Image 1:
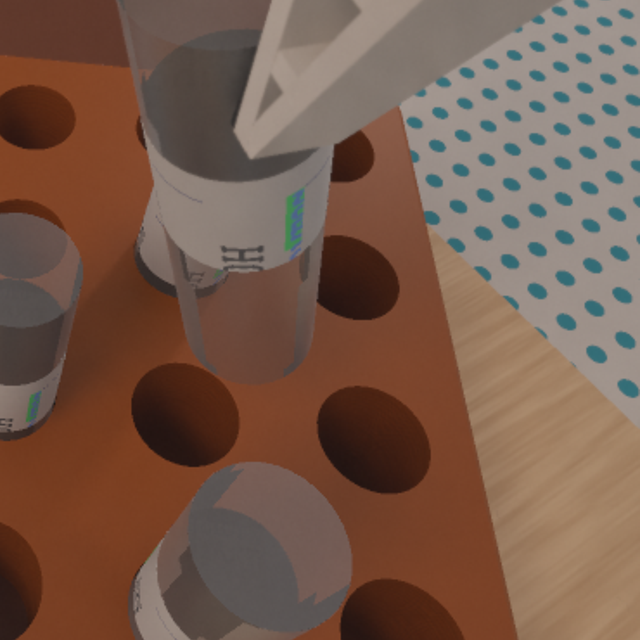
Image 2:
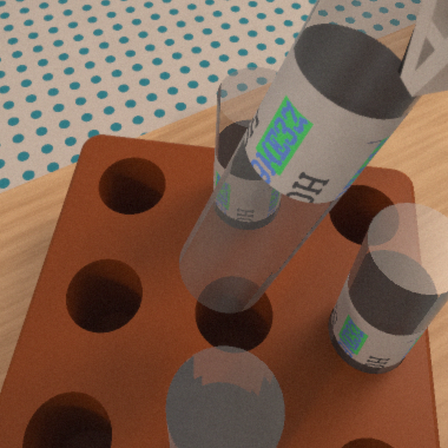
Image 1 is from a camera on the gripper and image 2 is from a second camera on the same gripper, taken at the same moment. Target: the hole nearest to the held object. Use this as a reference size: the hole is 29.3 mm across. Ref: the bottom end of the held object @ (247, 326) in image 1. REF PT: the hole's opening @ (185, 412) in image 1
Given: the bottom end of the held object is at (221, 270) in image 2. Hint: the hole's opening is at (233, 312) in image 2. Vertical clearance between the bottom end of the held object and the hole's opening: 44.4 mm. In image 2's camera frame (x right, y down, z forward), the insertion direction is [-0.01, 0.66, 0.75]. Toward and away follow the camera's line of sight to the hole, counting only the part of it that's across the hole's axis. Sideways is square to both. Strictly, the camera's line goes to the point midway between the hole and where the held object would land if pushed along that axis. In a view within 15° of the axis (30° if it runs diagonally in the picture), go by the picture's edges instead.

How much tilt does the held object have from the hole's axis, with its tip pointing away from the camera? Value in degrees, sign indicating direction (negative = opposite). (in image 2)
-6
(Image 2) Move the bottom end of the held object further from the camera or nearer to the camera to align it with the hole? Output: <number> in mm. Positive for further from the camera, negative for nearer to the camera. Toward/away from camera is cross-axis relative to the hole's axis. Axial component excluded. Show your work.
Image 2: tip at (221, 270), hole at (233, 312)
Image 1: tip at (247, 326), hole at (185, 412)
Let g be the gap along the axis, d the offset away from image 2's camera, and s the offset to the right in image 2
s ≈ -5.6 mm
In image 2 it looks 12.0 mm out along the axis: 0.37 g + 0.93 d + 0.03 s = 12.0
In image 1 it looks 24.9 mm out along the axis: 0.42 g - 0.8 d - 0.43 s = 24.9
Solving: g = 44.6 mm, d = -4.7 mm
So: 4.7
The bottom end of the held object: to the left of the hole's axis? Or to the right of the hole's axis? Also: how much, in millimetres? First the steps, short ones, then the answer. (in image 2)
Tip at (221, 270), hole at (233, 312)
Gap along the axis ≈ 44.4 mm
Pushed straight in, it lands at (217, 323)
Its miss has a component of 15.0 px to the left
Scale that way ≈ 2.69 px/mm
Offset = 15.0 / 2.69 = 5.6 mm
So: Left, 5.6 mm
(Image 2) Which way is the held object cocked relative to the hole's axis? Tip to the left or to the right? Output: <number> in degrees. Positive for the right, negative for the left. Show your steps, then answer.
Tip at (221, 270)
50 mm back along its center line: (282, 179)
If it were straight, that would be at (228, 184)
The difference has a component of 53.7 px to the right
At about 3.89 px/mm, that's 53.7 / 3.89 = 13.8 mm
Its back end leans asin(13.8 / 50) = 16° that way, so its tip points to the left
So: -16
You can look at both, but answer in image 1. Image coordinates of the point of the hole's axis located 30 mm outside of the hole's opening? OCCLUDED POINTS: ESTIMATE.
(210, 367)
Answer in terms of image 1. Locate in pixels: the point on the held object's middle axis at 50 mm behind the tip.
(242, 227)
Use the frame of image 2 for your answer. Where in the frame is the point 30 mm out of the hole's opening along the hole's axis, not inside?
(238, 278)
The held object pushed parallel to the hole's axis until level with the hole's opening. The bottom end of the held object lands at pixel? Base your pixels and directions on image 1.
(204, 398)
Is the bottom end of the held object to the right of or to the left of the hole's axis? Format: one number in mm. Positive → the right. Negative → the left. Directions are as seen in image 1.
2.6
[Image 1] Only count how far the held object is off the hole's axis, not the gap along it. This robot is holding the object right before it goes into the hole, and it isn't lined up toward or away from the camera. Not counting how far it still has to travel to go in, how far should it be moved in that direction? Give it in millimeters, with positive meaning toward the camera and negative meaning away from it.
+6.8 mm
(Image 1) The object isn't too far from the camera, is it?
Yes, it is.
